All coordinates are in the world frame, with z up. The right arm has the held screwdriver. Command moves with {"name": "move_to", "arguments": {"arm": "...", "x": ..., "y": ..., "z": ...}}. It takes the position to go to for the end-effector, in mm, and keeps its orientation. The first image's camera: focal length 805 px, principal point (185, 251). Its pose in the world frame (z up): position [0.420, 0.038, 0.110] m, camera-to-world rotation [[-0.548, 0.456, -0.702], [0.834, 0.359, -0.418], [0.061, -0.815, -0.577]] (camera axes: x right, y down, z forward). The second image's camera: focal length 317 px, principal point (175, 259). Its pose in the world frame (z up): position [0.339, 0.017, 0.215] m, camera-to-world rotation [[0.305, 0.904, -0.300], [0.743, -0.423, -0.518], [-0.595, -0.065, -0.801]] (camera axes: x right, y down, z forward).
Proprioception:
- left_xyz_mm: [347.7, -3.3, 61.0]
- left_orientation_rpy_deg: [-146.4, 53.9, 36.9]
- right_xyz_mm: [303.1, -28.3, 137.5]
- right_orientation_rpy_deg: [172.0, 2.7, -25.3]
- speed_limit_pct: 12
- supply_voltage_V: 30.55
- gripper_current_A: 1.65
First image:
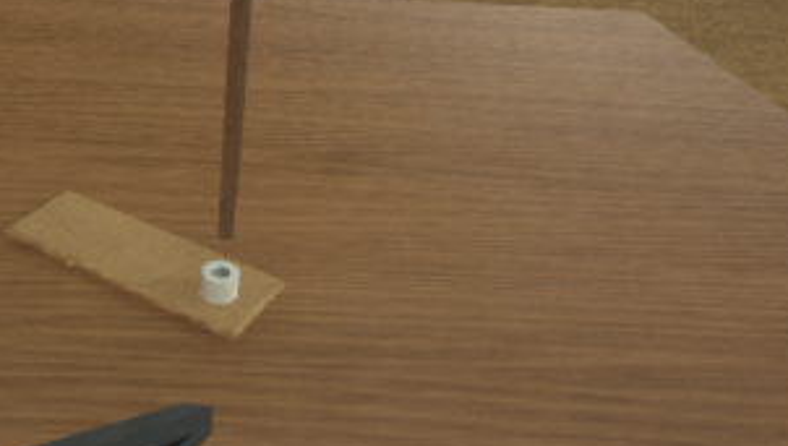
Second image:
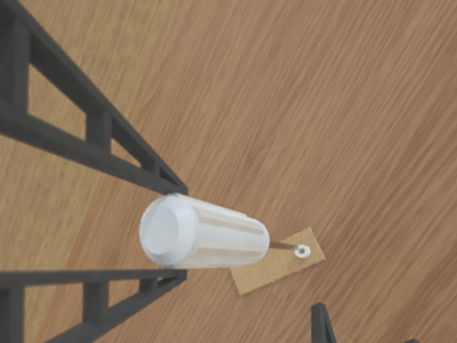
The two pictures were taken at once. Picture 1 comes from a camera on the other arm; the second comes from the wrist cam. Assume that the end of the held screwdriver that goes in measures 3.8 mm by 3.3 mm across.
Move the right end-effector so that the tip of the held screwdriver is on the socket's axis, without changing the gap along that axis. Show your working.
Now at [303.1, -28.3, 137.5]
Move by [1.5, 0.5, 0.0]
x: 303.1 + 1.5 = 304.6
y: -28.3 + 0.5 = -27.8
z: 137.5 + 0.0 = 137.5
=> {"name": "move_to", "arguments": {"arm": "right", "x": 304.6, "y": -27.8, "z": 137.5}}
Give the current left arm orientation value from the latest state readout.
[-146.4, 53.9, 36.9]
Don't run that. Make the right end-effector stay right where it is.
{"name": "move_to", "arguments": {"arm": "right", "x": 303.1, "y": -28.3, "z": 137.5}}
